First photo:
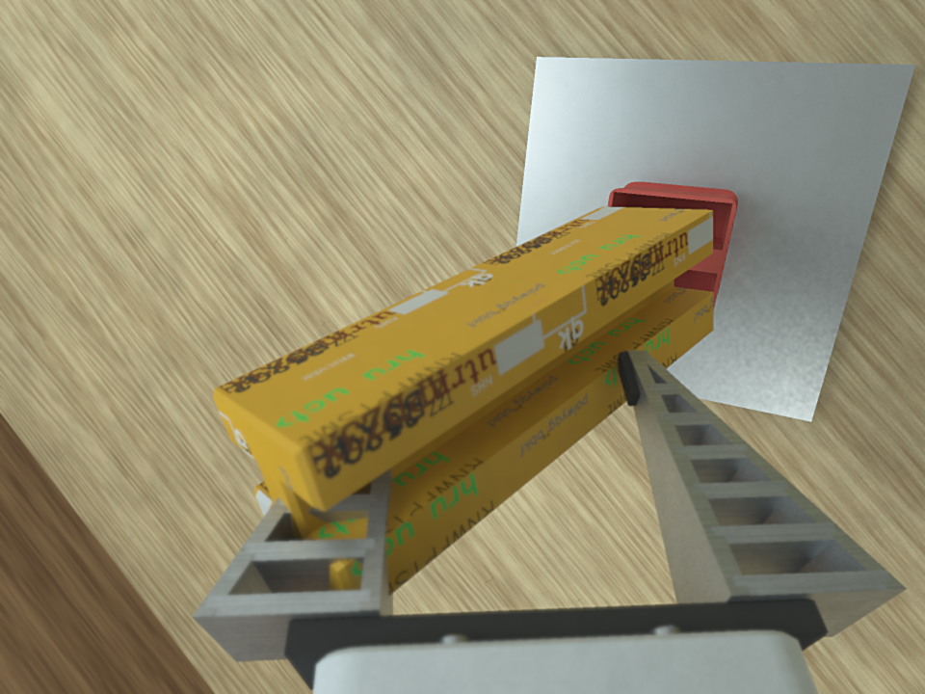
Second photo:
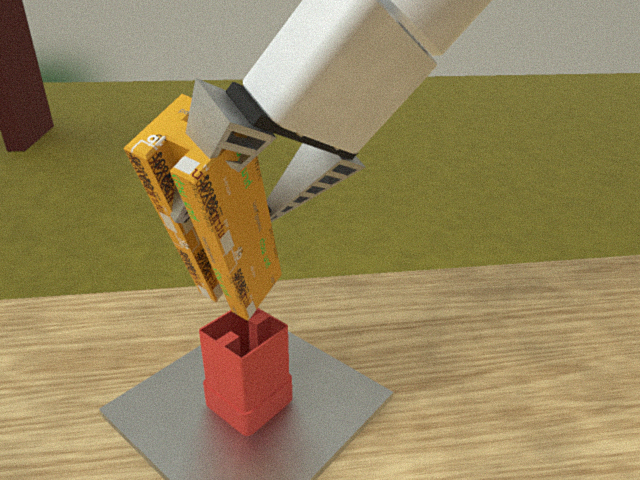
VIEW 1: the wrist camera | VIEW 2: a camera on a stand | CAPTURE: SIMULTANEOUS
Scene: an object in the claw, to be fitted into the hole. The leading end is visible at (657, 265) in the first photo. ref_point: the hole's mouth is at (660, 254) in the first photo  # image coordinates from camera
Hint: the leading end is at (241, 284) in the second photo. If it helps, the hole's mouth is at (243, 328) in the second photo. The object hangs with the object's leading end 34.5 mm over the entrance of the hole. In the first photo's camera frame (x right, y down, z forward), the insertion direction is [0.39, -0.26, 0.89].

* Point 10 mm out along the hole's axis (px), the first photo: (658, 257)
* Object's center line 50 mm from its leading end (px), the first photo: (560, 325)
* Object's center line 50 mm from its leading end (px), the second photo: (226, 243)
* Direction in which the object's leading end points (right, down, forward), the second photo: [0.03, 0.54, 0.84]
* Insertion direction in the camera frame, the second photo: [-0.01, 0.88, 0.48]
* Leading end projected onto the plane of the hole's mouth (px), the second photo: (245, 326)
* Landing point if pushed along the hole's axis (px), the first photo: (665, 253)

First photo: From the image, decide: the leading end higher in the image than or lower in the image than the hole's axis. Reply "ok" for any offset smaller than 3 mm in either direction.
ok

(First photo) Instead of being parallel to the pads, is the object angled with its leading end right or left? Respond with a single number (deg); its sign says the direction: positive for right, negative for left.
48.6

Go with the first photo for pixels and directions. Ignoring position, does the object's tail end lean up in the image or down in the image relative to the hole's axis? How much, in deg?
Down, 13.8°

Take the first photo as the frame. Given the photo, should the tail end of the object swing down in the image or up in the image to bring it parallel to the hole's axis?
Up

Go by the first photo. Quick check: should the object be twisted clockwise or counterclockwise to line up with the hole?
clockwise

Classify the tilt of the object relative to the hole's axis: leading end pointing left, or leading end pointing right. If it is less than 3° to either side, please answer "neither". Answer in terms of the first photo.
Right

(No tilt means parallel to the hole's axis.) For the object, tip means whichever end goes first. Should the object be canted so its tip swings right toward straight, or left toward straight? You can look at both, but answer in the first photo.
Left

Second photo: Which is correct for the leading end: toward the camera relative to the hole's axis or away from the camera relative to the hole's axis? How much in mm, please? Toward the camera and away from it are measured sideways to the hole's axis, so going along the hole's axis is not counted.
Away, 2 mm

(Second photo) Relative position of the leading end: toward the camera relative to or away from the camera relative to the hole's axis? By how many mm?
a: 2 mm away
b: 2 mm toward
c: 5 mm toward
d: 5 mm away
a
